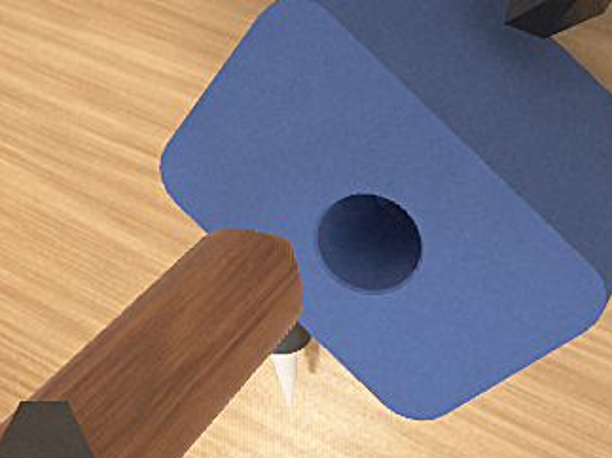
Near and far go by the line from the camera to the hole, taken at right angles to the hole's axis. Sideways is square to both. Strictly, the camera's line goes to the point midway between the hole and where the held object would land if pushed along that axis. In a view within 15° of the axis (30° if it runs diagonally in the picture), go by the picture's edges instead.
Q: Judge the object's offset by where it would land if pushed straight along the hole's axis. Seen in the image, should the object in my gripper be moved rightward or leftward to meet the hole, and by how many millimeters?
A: Rightward, 12.7 mm

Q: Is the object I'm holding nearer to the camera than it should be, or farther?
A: It's nearer than it should be.

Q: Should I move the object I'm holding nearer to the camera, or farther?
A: I should move it farther.
